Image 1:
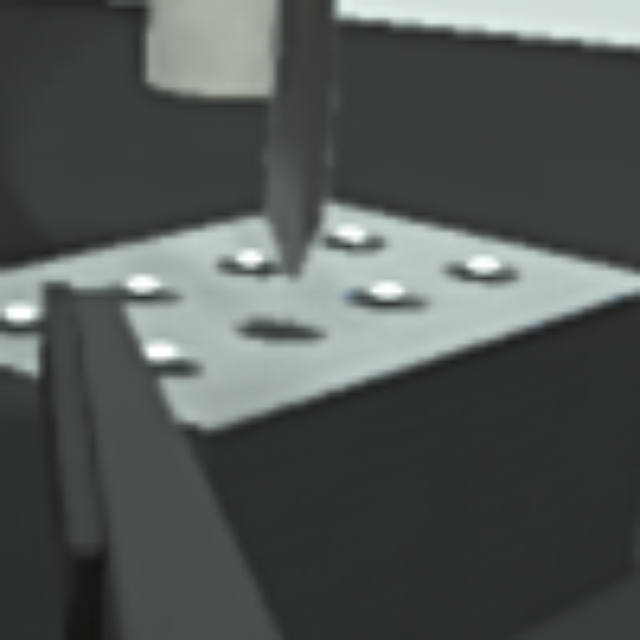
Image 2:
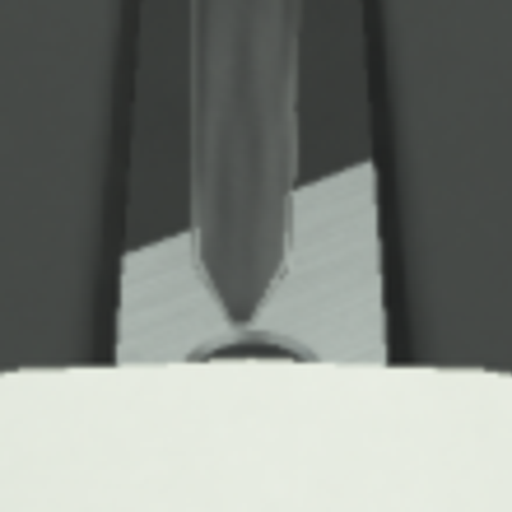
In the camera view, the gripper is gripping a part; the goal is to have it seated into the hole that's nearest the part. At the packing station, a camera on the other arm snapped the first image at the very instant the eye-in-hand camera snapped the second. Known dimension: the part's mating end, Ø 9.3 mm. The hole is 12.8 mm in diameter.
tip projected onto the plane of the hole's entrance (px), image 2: [240, 378]
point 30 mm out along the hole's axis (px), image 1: [292, 126]
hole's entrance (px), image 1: [280, 329]
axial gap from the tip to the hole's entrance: 8 mm
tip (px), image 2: [240, 322]
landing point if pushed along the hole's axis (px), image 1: [288, 329]
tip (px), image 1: [292, 278]
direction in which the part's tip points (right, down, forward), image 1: [-0.02, 0.96, 0.27]
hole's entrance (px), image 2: [252, 380]
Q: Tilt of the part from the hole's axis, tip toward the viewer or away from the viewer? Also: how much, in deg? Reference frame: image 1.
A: 0°
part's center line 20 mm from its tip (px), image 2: [243, 164]
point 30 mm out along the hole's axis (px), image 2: [257, 146]
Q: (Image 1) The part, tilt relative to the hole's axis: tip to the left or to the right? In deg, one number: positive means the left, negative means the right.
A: 0
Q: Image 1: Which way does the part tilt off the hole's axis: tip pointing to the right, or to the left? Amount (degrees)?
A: 0°
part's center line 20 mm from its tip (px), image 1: [300, 143]
